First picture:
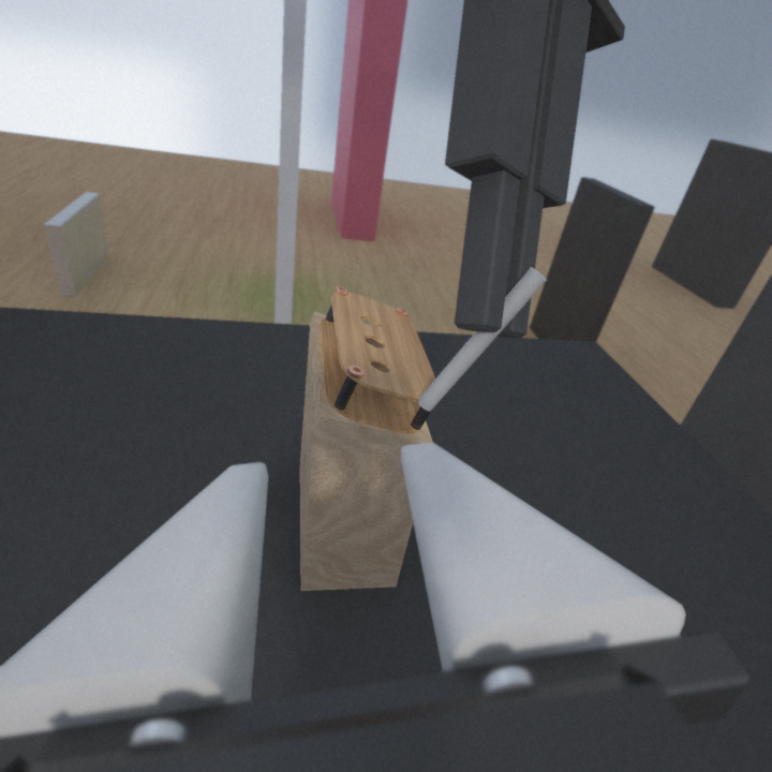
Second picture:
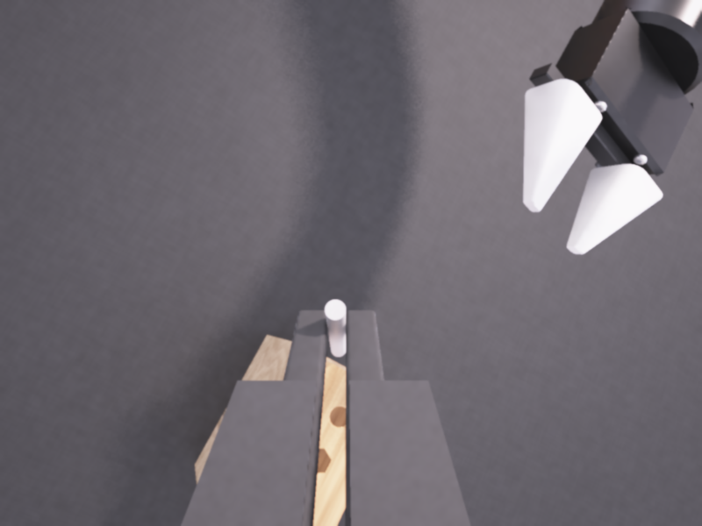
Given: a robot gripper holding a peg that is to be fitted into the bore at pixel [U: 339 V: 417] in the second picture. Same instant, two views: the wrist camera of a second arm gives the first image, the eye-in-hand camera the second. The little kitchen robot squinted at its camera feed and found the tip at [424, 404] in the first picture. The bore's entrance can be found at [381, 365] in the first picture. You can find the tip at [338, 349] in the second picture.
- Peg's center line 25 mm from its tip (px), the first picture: [464, 359]
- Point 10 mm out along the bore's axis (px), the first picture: [390, 346]
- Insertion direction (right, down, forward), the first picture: [-0.40, 0.78, 0.47]
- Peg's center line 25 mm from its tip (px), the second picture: [337, 337]
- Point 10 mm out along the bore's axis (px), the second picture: [341, 418]
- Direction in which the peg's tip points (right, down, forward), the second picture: [0.00, 0.35, 0.94]
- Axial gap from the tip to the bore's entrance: 2.4 mm
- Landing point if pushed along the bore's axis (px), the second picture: [338, 349]
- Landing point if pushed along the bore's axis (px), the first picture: [422, 409]

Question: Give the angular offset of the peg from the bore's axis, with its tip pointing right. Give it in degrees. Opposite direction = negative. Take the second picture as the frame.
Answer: 5

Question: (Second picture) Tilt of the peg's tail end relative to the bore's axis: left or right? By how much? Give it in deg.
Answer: 5° left

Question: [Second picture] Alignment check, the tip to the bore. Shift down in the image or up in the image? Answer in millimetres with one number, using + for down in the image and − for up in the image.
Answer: 29.1

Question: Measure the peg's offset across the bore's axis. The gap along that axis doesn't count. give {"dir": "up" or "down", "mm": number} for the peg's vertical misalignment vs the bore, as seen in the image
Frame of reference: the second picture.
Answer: {"dir": "up", "mm": 29.1}

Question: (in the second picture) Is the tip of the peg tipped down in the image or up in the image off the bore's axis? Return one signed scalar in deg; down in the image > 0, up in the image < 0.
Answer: 8

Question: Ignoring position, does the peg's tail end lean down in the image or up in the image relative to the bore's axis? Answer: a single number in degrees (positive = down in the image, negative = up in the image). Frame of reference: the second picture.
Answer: -8

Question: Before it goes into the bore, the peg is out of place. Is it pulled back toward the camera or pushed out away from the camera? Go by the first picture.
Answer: Pulled back

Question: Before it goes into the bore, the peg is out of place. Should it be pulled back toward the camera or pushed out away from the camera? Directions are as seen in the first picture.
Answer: Pushed out
